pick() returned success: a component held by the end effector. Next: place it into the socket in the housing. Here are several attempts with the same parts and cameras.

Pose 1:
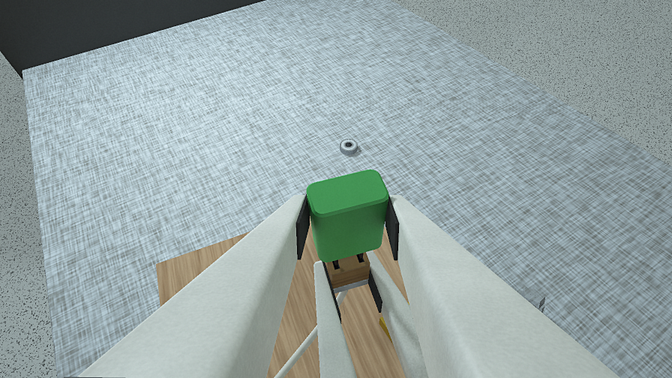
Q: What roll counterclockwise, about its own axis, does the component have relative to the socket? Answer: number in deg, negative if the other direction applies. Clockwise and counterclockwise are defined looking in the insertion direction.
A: 0

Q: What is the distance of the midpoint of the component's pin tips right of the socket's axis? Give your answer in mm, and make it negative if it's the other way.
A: -0.1

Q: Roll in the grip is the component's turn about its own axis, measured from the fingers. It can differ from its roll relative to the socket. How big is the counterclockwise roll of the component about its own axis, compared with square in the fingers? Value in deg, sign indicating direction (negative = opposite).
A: +17

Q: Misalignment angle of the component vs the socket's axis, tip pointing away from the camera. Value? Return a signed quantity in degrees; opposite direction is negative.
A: 0

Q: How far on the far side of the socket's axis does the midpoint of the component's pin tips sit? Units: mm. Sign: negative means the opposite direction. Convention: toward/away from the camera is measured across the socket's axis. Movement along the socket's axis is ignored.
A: +0.2
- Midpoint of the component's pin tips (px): [347, 256]
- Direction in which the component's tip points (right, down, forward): [0.02, 0.60, 0.80]
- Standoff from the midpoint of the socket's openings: 2.7 mm

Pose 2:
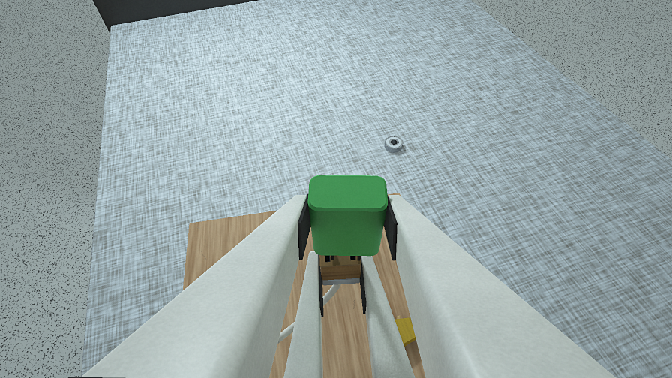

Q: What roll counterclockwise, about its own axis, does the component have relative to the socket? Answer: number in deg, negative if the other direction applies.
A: -4

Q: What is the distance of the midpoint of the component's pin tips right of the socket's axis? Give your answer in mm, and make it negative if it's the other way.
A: +3.0

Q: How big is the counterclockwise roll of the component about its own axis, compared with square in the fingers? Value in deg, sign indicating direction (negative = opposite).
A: 0

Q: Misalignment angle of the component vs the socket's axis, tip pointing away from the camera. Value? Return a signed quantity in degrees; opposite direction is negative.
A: 0

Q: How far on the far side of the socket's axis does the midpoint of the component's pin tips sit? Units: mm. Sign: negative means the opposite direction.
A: -0.6
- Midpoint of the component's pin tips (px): [345, 255]
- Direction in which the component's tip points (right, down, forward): [0.01, 0.59, 0.81]
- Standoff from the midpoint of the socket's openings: 0.2 mm

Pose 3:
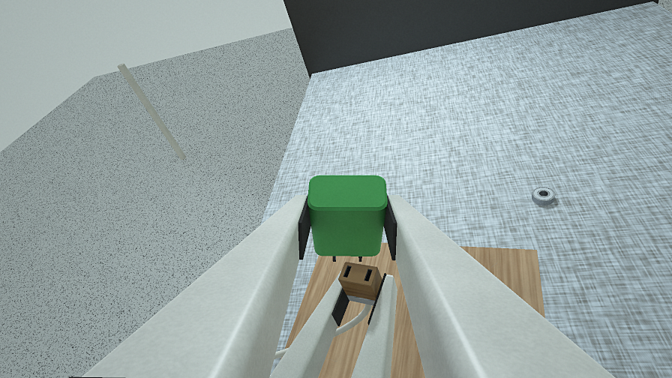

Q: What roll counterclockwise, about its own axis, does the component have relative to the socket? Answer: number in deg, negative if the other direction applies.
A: +19

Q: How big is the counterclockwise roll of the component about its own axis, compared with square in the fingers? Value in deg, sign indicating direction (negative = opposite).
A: 0

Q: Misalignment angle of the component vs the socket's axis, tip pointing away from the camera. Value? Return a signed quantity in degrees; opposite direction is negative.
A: +13

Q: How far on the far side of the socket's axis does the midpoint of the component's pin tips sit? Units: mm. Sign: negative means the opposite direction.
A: -7.4
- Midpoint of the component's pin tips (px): [347, 256]
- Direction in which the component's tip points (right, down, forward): [0.02, 0.60, 0.80]
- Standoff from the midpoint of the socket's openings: 27.2 mm

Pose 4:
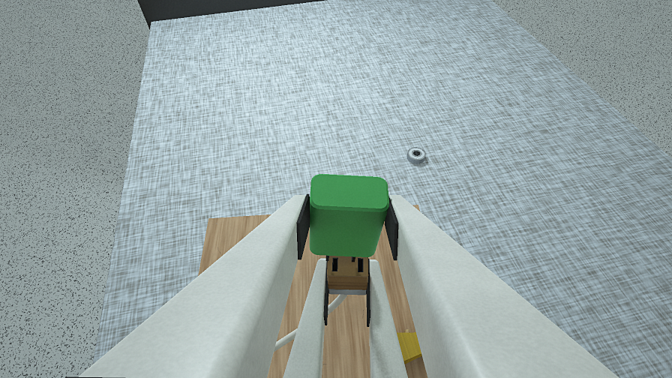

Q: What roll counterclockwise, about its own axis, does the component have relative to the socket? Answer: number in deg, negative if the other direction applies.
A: +1

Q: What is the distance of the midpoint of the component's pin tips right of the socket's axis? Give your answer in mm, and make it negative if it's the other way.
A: -3.7

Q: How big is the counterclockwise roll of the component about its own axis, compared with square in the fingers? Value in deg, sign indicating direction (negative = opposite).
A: 0

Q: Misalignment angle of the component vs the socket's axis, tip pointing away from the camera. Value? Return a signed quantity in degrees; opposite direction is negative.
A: 0

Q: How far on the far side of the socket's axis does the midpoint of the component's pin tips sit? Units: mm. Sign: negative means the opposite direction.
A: +3.0
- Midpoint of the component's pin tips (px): [340, 256]
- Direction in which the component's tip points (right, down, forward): [-0.06, 0.60, 0.80]
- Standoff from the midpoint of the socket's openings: 3.5 mm
